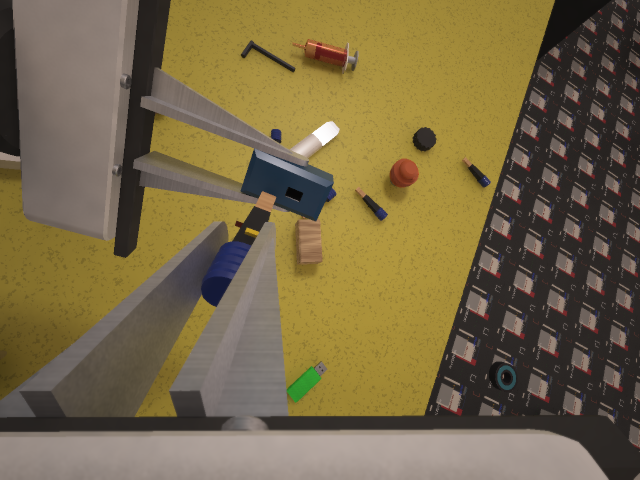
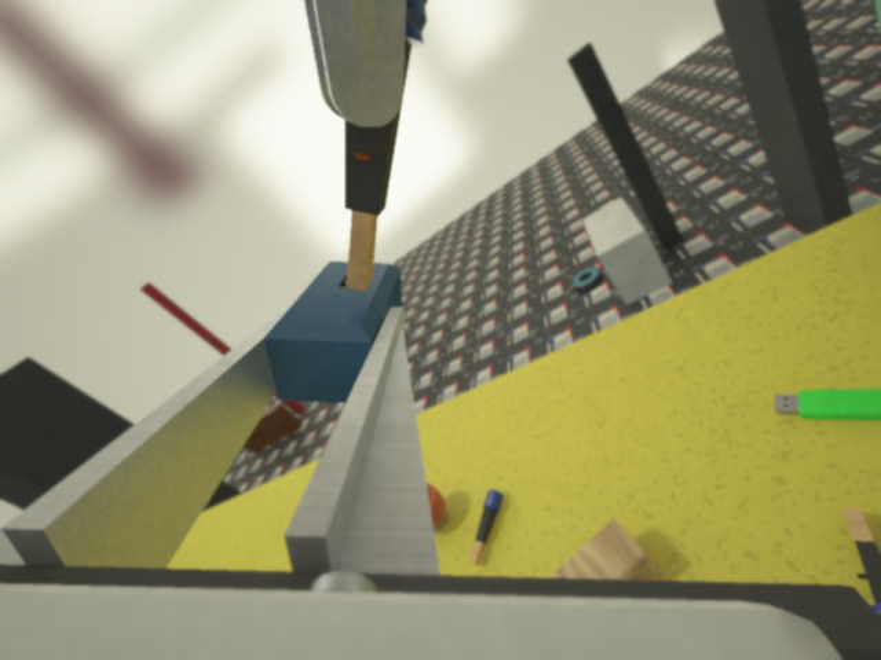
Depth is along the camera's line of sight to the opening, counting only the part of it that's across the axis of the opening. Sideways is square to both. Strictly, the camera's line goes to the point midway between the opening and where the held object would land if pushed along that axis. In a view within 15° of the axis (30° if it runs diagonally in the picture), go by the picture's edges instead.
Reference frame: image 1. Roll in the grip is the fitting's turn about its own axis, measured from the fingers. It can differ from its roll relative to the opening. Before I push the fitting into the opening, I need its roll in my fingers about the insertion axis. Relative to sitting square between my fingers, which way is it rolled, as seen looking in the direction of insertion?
Clockwise
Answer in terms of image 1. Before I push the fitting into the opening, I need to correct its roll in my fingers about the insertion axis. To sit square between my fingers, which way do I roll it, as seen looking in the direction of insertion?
Counterclockwise
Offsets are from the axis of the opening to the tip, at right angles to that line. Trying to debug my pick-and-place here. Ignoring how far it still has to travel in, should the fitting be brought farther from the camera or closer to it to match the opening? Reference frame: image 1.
Closer
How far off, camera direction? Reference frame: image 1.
4.8 mm too far from the camera.
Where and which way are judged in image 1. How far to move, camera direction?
4.8 mm toward the camera.
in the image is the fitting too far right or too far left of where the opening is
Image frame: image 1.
too far left
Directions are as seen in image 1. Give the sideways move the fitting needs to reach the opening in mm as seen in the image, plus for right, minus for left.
+9.6 mm
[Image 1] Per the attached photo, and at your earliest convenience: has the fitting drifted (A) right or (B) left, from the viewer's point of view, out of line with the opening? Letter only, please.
B
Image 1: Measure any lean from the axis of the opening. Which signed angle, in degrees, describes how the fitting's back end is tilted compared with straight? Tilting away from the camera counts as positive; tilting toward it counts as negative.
+9°
